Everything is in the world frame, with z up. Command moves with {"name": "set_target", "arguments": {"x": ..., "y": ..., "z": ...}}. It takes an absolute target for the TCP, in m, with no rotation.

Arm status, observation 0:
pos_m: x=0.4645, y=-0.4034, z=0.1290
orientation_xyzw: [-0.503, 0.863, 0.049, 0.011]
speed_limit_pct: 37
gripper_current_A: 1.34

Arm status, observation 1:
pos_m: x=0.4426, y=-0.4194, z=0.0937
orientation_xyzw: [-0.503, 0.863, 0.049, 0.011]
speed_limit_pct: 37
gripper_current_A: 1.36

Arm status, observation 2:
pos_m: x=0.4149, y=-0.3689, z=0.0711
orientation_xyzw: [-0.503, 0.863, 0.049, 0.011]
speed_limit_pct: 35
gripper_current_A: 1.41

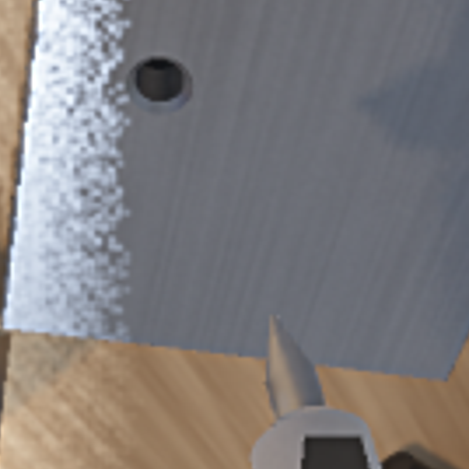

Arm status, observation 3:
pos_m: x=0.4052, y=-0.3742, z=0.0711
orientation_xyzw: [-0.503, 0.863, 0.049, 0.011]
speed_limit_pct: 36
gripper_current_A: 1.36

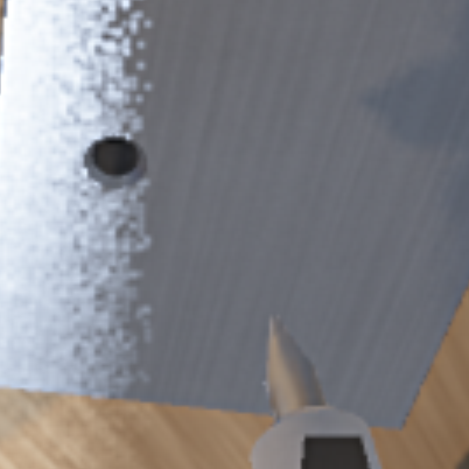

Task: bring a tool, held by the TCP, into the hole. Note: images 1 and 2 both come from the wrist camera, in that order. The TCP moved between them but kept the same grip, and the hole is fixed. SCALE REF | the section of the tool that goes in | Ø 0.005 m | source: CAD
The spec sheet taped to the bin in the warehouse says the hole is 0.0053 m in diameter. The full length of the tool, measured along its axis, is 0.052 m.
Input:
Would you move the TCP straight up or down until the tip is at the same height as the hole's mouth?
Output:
{"name": "set_target", "arguments": {"x": 0.4052, "y": -0.3742, "z": 0.0391}}
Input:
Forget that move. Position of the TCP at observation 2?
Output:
x=0.4149, y=-0.3689, z=0.0711
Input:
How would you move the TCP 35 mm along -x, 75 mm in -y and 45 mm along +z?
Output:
{"name": "set_target", "arguments": {"x": 0.3702, "y": -0.4492, "z": 0.1161}}
